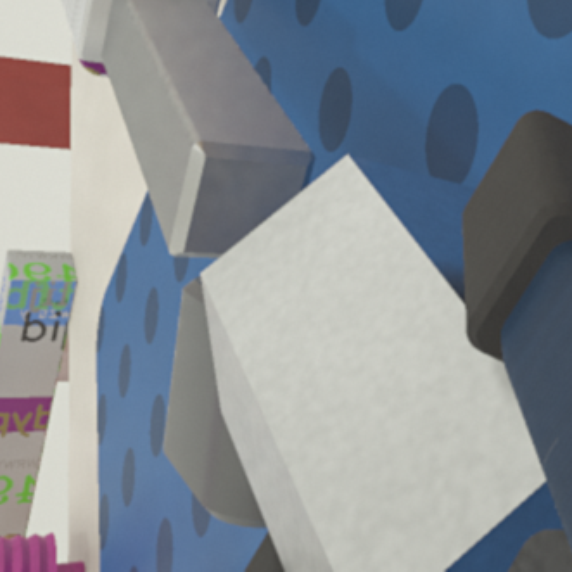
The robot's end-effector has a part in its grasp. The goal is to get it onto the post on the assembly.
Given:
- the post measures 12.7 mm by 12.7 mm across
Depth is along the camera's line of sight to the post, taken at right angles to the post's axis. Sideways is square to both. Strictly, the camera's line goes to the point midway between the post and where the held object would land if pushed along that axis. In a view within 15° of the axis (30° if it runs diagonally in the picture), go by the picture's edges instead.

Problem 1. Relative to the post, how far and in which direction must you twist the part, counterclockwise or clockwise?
Twist it 10° counterclockwise.

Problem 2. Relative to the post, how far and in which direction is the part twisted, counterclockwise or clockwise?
It's twisted 10° clockwise.

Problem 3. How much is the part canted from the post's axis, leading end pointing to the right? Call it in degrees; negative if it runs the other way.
-1

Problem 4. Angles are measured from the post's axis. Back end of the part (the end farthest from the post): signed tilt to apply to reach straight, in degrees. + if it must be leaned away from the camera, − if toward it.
-4°

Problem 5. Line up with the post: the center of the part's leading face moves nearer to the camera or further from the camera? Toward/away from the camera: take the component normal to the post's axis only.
Further

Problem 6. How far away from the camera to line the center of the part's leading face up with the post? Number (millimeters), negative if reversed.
5

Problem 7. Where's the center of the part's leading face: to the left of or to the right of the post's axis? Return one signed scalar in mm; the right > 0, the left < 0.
4

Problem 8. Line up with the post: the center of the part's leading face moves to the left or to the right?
Left
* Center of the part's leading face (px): x=355, y=296
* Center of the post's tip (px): x=245, y=208
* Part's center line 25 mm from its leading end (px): x=515, y=547
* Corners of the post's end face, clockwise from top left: x=204, y=155, x=308, y=164, x=284, y=257, x=181, y=253
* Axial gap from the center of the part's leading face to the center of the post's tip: 27 mm
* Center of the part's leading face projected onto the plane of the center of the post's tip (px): x=266, y=150
